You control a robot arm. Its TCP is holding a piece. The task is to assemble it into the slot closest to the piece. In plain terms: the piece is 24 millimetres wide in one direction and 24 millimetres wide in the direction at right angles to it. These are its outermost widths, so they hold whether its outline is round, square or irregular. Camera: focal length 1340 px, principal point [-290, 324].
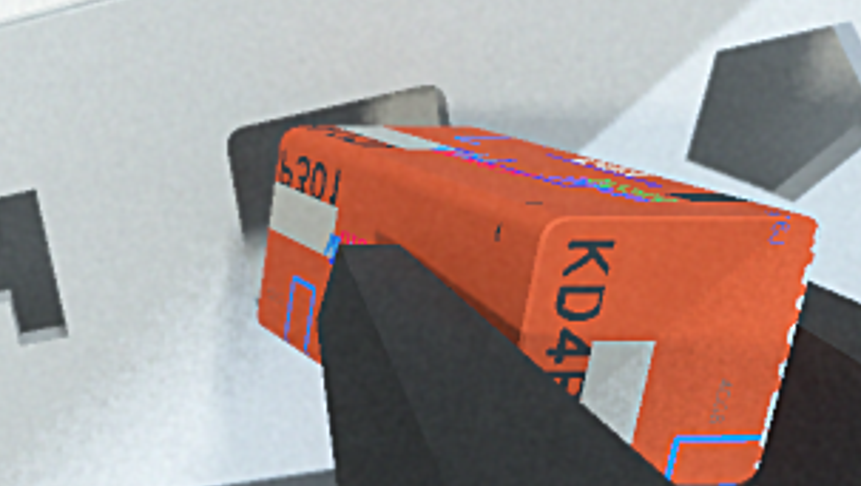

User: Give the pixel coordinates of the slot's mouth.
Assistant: [346, 203]
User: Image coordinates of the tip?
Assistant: [367, 229]
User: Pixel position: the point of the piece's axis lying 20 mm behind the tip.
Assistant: [471, 274]
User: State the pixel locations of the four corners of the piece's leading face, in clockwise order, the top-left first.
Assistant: [281, 126], [485, 126], [449, 326], [253, 328]
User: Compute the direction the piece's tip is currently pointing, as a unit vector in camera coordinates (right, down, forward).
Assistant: [-0.06, -0.30, 0.95]
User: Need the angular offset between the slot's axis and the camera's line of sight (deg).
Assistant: 19.0 degrees
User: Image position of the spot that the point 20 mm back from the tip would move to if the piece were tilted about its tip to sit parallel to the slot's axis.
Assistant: [411, 282]
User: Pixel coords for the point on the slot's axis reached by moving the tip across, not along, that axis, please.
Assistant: [366, 227]
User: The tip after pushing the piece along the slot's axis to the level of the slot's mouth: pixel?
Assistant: [348, 205]
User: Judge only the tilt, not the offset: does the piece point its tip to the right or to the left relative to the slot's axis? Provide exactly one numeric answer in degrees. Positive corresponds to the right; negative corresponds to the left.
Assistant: -16.4
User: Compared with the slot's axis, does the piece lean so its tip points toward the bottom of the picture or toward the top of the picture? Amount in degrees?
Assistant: Down, 2.9 degrees
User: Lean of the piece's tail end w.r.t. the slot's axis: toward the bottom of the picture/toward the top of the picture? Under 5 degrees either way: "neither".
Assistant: neither
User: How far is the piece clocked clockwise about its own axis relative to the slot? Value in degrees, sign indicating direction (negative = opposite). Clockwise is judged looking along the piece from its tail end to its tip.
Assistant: 17.0
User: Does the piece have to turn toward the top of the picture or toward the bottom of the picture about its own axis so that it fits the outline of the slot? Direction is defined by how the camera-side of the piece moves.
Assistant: Down
